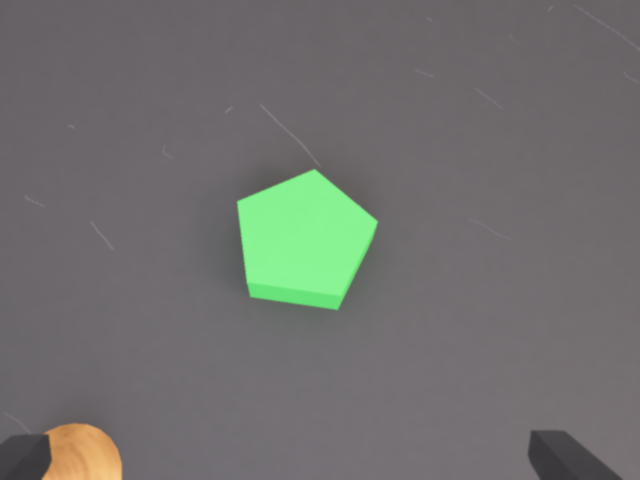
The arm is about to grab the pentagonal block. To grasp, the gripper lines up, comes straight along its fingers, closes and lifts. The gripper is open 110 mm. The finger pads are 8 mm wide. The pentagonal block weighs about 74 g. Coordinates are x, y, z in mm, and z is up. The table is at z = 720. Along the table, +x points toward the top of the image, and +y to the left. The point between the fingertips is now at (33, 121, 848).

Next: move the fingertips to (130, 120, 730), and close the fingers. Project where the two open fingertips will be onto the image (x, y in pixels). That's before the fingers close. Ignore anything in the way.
(197, 262) and (402, 264)

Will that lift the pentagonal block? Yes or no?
Yes

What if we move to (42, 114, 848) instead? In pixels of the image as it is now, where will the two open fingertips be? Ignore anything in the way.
(91, 403) and (550, 401)

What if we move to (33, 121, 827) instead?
(87, 452) and (495, 448)

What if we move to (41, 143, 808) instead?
(45, 428) and (402, 425)

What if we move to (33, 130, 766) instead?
(125, 461) and (415, 458)

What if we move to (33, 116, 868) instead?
(36, 440) and (598, 435)

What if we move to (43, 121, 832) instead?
(87, 411) and (496, 408)
